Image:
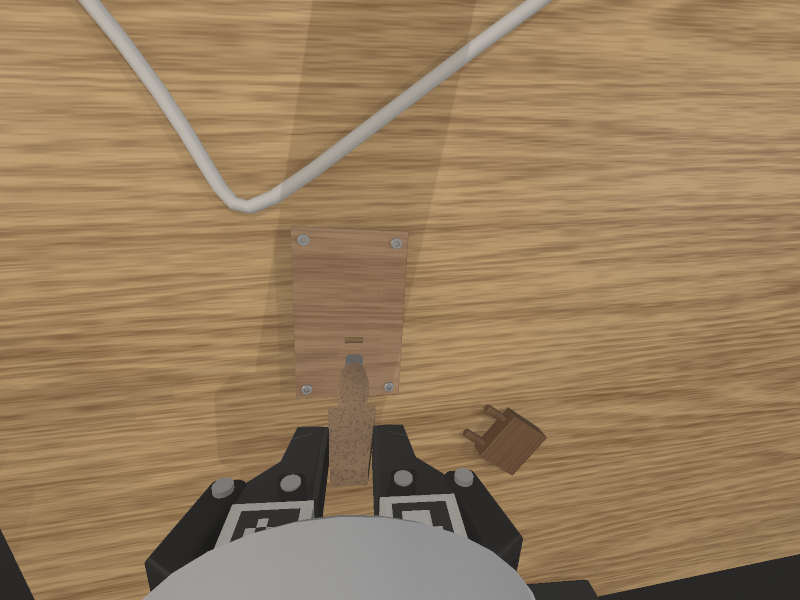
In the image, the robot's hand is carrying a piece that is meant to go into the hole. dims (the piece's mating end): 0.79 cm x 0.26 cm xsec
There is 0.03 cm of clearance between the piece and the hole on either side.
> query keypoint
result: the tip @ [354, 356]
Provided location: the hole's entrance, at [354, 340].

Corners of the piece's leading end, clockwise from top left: [349, 354], [360, 354], [359, 357], [349, 357]
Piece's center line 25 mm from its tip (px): [353, 383]
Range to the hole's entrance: 17.4 cm
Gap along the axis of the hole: 8.1 mm
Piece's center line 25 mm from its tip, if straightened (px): [356, 383]

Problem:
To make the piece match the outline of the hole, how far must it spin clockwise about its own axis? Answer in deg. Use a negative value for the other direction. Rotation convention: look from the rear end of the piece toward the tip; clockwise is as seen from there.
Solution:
+1

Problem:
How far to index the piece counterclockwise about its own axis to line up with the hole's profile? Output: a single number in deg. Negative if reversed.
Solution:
-1

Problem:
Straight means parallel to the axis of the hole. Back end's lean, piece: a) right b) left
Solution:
b

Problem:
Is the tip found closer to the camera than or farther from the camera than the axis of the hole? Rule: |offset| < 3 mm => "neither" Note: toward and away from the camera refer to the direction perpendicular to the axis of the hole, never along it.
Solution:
Farther

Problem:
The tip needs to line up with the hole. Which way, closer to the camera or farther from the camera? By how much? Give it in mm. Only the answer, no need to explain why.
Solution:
4.4 mm closer

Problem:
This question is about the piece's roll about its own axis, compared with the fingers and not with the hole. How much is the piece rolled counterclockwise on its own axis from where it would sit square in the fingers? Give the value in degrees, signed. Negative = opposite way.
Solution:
0
